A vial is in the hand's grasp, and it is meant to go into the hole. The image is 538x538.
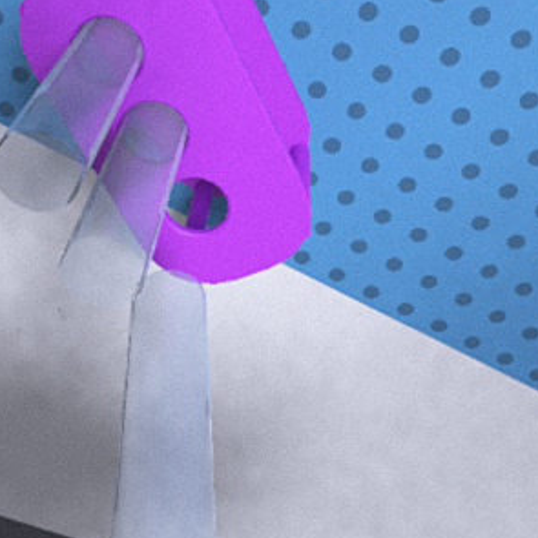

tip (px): (169, 296)
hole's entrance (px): (195, 207)
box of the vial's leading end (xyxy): [135, 269, 202, 321]
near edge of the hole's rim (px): (201, 180)
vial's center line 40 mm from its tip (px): (164, 493)
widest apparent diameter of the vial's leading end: 67 px
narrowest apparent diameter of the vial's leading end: 52 px
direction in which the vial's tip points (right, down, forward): [0.00, -0.52, 0.85]
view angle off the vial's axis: 39°
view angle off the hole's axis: 32°
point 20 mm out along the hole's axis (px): (182, 264)
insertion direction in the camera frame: [0.13, -0.50, 0.86]
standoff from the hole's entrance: 31 mm
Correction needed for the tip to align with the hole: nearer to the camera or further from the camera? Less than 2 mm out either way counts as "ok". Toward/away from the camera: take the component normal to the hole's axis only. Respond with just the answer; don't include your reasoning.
ok
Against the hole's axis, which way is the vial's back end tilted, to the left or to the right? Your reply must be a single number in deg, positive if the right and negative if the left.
8
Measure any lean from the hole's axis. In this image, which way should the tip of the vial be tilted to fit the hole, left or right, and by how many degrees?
Right, 8 degrees
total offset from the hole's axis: 1 mm
